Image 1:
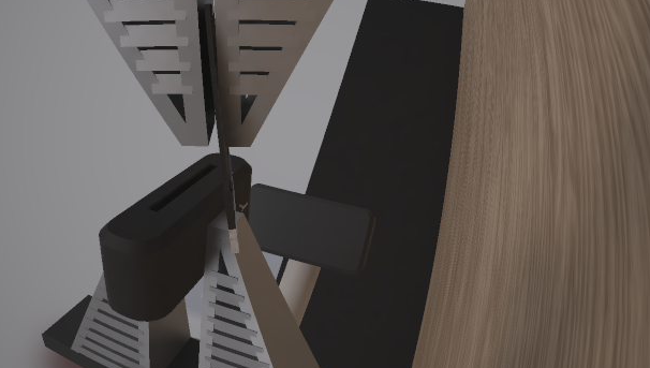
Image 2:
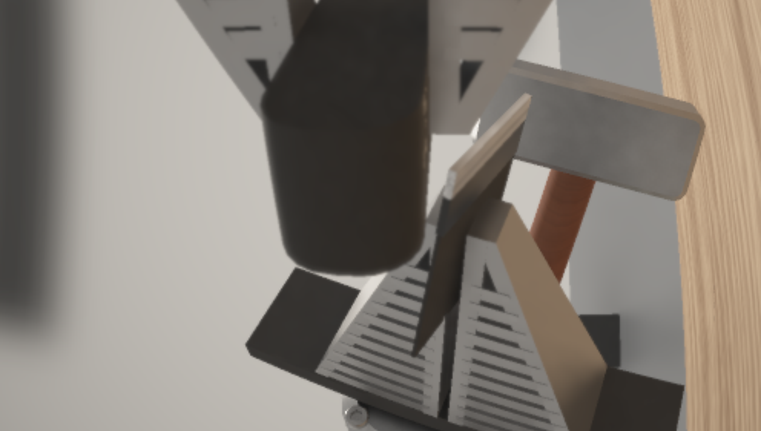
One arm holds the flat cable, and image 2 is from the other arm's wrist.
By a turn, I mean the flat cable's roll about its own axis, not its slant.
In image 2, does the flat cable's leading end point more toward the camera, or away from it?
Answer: toward
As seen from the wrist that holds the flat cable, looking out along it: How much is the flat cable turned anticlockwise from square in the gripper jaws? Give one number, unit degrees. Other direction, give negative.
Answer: 7
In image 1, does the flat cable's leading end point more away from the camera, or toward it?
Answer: away
